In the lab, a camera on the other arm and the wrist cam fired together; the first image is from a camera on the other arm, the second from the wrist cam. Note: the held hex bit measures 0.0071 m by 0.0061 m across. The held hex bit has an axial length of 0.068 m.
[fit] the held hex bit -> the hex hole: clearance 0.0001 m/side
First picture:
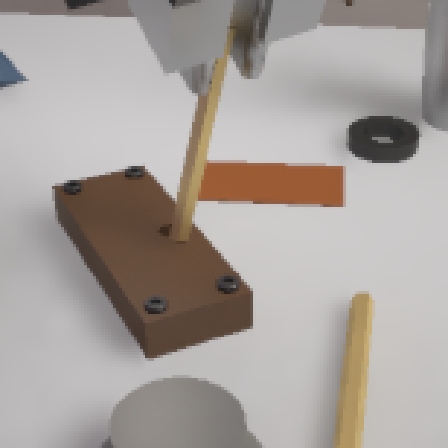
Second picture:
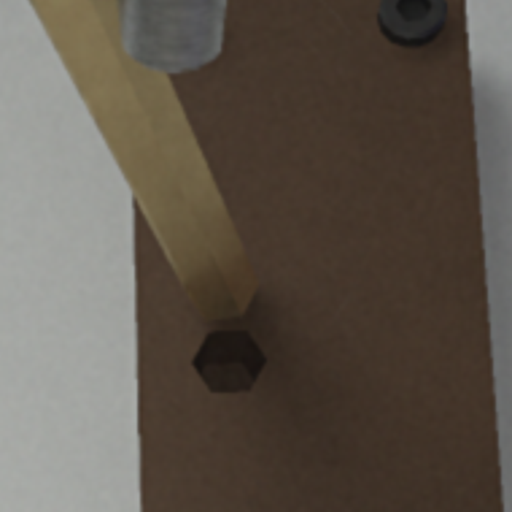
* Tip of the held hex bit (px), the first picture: (178, 238)
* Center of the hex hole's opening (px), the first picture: (169, 230)
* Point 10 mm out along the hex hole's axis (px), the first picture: (167, 203)
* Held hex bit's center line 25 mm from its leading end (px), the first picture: (194, 165)
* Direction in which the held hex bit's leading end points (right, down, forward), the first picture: [-0.20, 0.84, 0.50]
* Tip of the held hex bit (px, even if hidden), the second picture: (223, 290)
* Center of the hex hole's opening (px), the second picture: (229, 361)
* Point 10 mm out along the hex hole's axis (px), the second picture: (234, 319)
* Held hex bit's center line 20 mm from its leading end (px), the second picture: (177, 196)
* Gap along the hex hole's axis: 1 mm
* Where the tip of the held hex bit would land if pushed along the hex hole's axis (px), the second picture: (223, 294)
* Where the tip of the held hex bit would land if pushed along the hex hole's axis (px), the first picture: (178, 240)

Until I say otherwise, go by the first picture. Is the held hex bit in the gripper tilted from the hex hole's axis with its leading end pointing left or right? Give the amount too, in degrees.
13° left

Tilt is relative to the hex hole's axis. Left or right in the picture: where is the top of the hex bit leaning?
Right

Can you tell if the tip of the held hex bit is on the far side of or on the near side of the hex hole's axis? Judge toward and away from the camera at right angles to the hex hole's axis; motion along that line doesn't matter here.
Near side

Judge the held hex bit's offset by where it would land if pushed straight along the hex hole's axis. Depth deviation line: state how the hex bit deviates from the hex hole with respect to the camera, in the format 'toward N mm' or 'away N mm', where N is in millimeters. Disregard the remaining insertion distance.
toward 6 mm

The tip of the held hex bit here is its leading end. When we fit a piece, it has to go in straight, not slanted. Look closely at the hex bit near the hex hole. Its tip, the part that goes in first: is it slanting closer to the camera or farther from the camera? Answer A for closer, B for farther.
A

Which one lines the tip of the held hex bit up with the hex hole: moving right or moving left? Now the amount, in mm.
3 mm left
